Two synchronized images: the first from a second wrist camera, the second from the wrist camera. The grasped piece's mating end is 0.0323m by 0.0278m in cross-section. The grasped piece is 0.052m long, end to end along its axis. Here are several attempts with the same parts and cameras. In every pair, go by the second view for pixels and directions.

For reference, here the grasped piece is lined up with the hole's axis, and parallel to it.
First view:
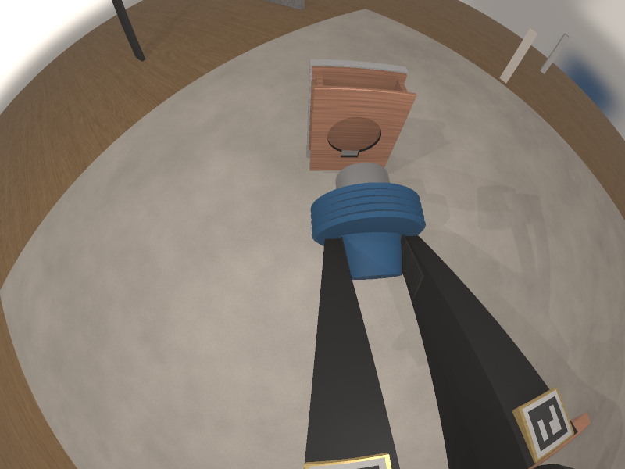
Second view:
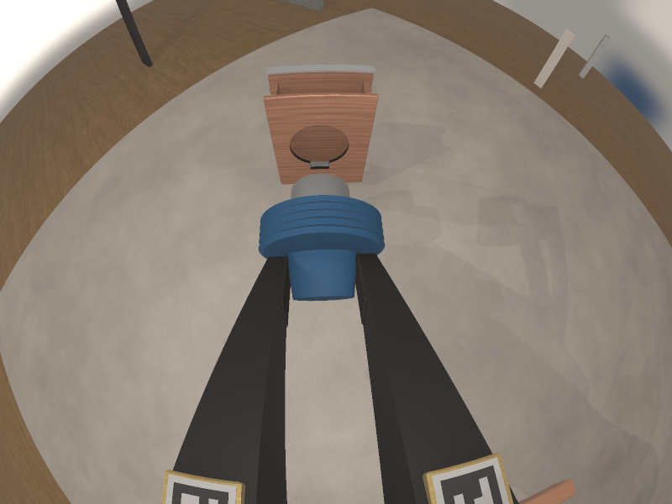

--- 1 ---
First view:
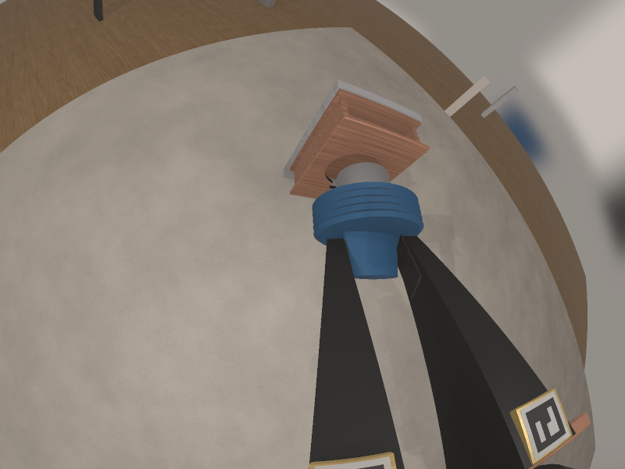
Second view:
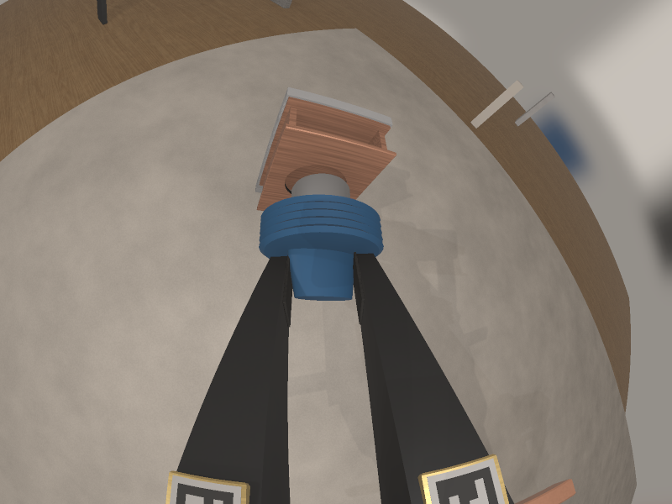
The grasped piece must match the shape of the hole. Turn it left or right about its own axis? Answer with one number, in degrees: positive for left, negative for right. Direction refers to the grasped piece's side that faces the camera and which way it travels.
-0.3
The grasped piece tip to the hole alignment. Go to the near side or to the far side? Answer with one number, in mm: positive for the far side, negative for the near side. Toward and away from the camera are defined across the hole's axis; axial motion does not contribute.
5.9
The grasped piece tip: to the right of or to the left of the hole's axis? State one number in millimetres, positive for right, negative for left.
2.5

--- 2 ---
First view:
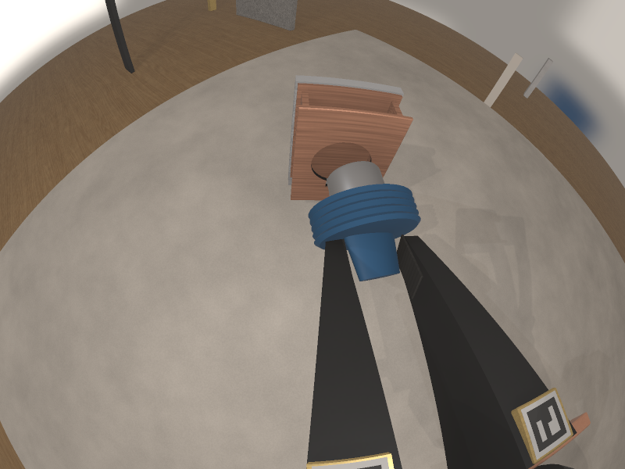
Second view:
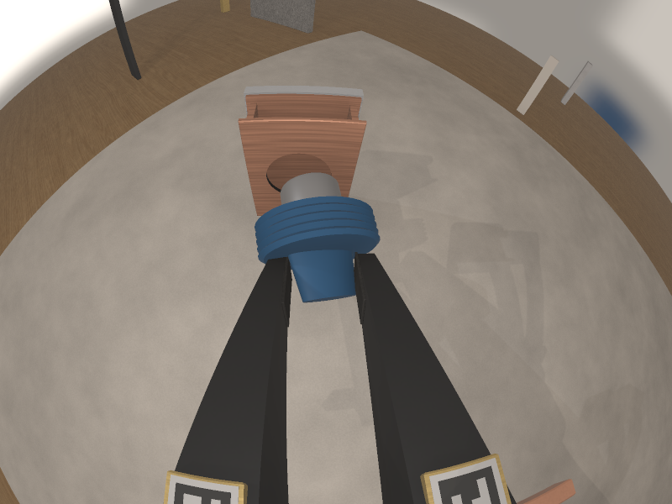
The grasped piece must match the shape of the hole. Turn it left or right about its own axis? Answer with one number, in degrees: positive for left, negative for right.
21.3
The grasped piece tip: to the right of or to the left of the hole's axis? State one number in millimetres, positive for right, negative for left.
5.1

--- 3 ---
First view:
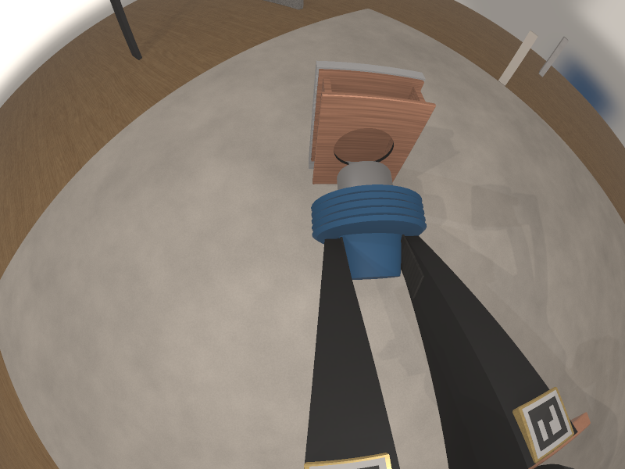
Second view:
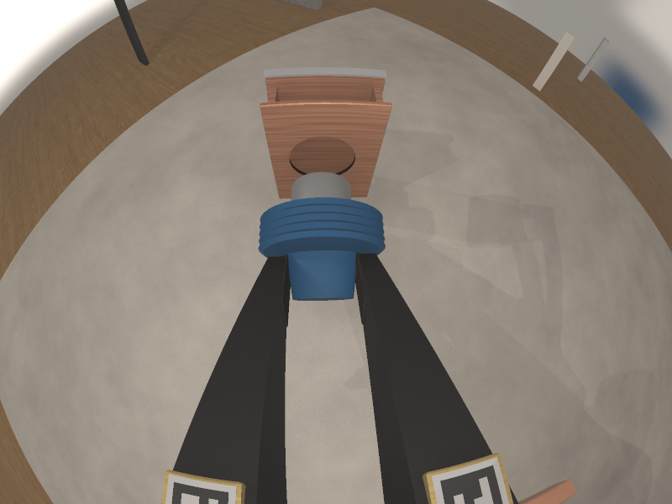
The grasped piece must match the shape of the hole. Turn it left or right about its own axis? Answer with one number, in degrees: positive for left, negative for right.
-1.0
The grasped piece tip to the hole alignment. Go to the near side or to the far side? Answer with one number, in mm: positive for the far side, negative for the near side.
-5.6
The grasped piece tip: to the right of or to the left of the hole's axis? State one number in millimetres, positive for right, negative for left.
-0.9

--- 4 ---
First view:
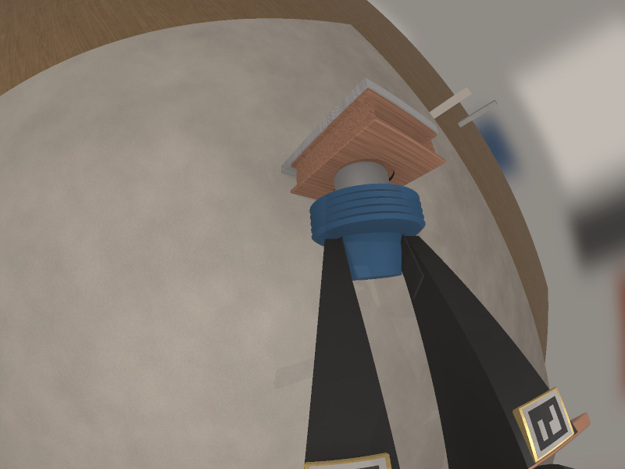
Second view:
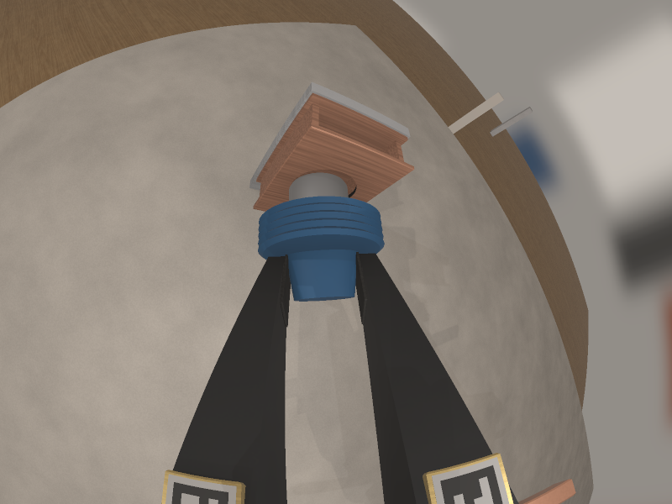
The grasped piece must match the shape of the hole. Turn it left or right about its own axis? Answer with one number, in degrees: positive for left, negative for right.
-29.5
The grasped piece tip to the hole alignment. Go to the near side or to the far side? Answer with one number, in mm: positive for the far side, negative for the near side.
1.4
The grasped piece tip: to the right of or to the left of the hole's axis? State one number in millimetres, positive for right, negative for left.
-2.7

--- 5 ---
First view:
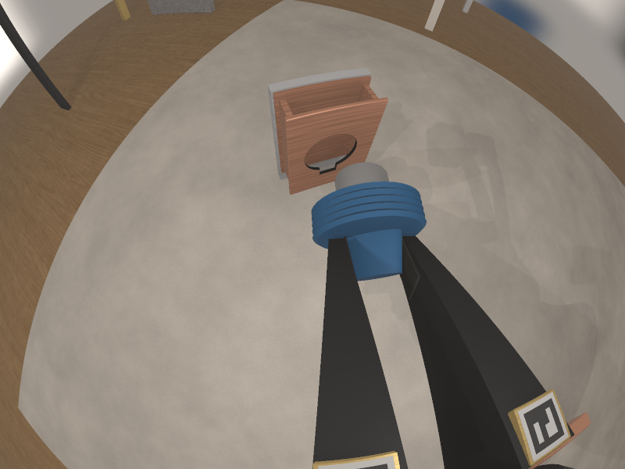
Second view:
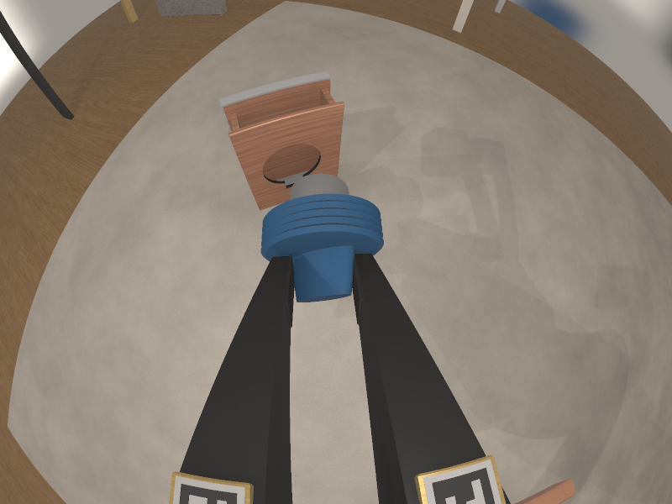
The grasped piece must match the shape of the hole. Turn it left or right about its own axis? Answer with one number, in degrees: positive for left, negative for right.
-27.9
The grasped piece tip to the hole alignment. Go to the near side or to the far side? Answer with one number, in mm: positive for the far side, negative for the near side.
1.9
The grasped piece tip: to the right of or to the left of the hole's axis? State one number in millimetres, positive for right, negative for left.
8.1
